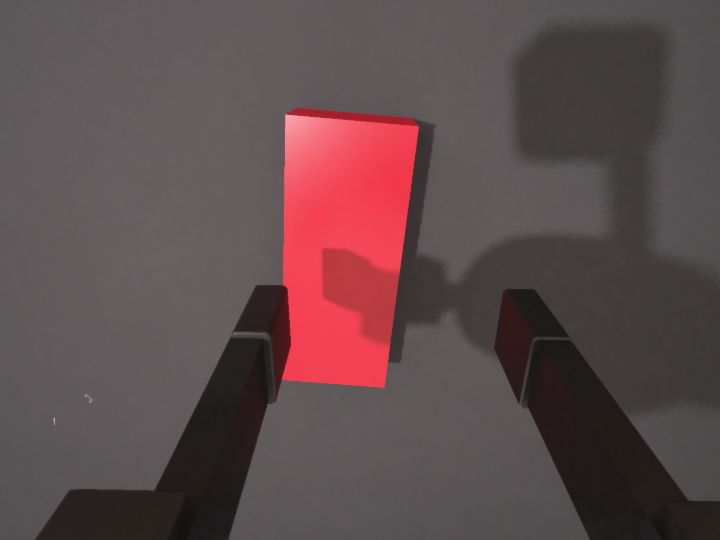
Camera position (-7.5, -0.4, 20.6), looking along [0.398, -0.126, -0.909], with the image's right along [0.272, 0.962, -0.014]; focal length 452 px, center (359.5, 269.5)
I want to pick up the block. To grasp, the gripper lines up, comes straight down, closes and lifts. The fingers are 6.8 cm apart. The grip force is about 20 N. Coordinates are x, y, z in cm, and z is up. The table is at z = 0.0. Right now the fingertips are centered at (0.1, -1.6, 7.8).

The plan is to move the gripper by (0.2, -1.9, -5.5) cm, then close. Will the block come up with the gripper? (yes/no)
yes

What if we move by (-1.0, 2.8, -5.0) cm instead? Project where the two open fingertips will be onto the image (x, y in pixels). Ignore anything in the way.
(364, 220) and (530, 222)

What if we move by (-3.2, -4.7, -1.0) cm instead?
(130, 254) and (333, 257)

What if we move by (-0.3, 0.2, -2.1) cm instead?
(301, 279) and (487, 282)
